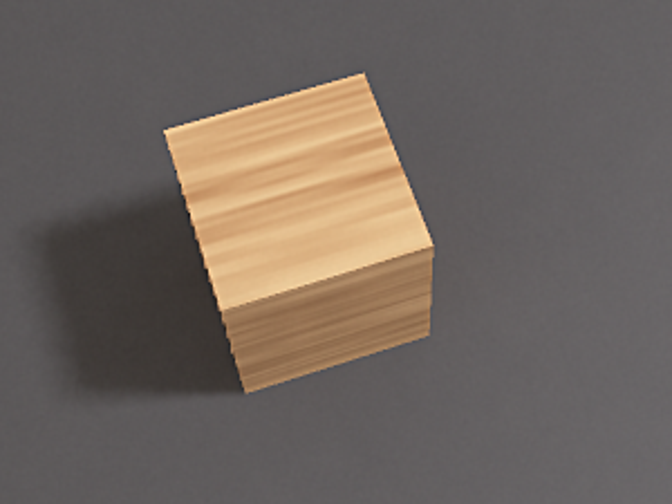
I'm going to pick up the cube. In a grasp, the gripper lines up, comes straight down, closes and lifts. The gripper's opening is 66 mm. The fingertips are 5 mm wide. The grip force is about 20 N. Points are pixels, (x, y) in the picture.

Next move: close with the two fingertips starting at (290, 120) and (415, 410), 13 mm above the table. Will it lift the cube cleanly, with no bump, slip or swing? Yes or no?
Yes
